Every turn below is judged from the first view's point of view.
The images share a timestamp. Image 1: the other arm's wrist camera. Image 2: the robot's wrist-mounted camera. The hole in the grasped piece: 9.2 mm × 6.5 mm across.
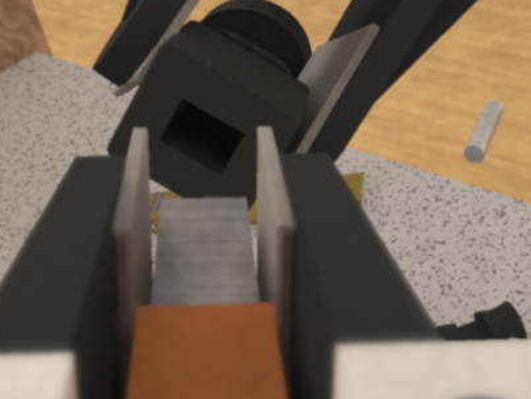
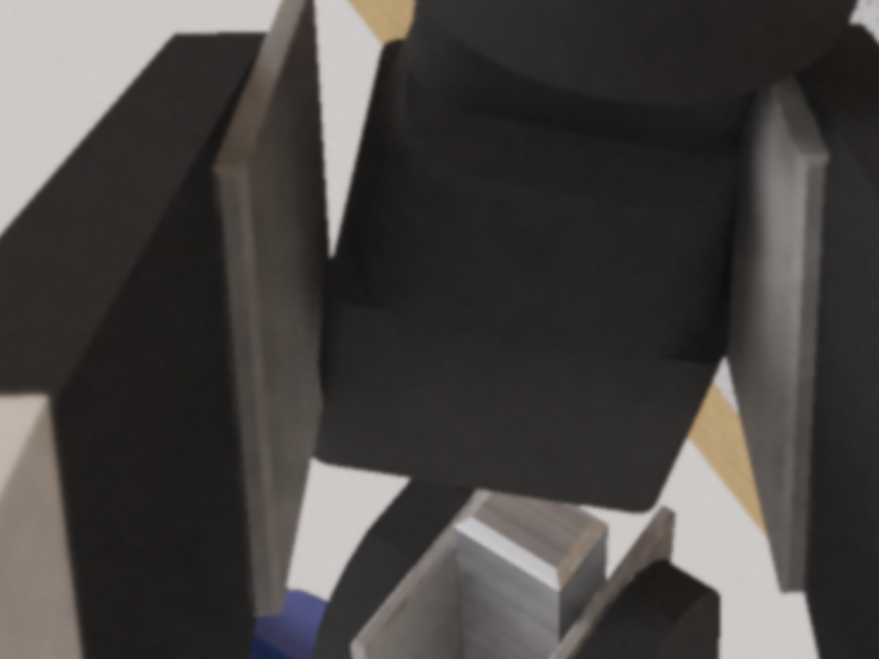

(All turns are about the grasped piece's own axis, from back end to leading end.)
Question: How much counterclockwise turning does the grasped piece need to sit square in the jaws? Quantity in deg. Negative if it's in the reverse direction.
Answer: -8
